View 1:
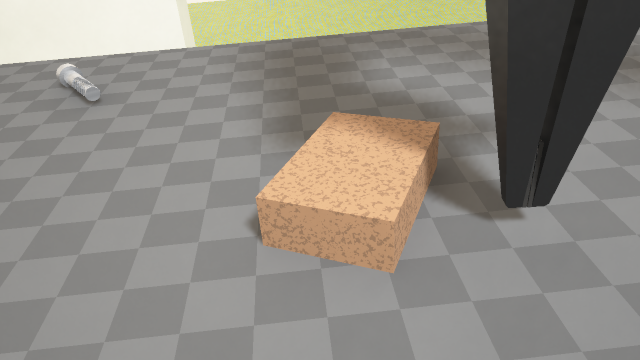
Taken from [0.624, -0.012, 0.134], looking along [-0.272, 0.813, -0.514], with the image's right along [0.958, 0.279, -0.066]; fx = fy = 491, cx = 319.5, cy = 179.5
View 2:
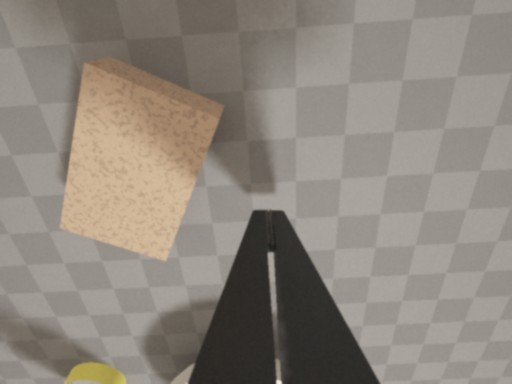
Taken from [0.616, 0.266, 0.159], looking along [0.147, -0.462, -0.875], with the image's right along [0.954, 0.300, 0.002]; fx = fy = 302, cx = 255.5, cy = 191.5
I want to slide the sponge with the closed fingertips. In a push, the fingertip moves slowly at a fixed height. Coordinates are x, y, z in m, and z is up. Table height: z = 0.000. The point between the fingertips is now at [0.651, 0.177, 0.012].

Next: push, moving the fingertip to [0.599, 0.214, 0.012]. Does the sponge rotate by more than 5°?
Yes.

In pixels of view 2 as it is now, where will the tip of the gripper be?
[192, 127]

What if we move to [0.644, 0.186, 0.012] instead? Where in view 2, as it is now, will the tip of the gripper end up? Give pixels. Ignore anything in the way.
[260, 196]

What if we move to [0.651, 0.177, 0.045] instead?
[269, 250]

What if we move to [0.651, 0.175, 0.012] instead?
[266, 216]
